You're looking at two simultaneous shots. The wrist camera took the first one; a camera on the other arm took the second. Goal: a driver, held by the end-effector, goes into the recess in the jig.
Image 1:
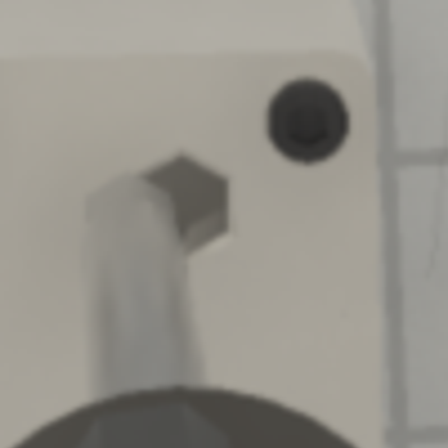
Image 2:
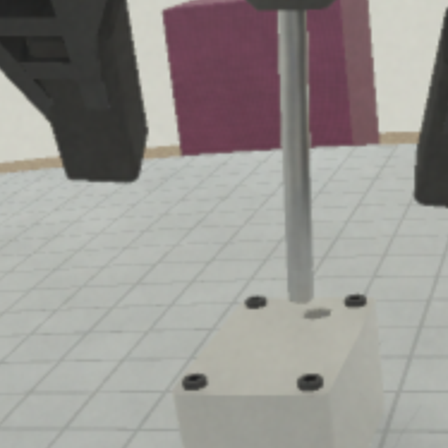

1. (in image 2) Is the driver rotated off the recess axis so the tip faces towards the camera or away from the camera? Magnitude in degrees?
Towards, 1°
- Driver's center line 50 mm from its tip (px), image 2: (295, 129)
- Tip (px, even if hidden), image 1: (127, 218)
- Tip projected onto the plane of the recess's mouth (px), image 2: (302, 312)
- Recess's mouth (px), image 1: (182, 208)

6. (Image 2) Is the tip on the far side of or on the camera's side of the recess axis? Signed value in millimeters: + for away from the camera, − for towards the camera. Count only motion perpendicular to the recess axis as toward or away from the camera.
2

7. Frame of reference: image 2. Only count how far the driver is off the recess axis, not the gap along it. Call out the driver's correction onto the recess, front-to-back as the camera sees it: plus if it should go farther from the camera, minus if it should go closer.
-2 mm
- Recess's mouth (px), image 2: (316, 313)
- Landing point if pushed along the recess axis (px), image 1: (129, 204)
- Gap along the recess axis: 4 mm

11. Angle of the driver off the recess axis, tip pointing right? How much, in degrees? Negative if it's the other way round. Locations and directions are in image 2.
-4

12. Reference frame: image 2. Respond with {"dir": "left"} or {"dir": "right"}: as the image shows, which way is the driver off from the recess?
{"dir": "left"}
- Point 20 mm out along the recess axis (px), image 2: (309, 247)
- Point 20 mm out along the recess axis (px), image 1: (178, 283)
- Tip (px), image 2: (301, 299)
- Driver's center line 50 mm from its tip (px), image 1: (151, 413)

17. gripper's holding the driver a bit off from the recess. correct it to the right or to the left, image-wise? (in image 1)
to the right

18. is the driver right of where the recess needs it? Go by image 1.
no

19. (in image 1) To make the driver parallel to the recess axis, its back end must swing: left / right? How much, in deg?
Left, 3°

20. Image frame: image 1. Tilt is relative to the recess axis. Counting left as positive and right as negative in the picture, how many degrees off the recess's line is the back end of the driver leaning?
-3°
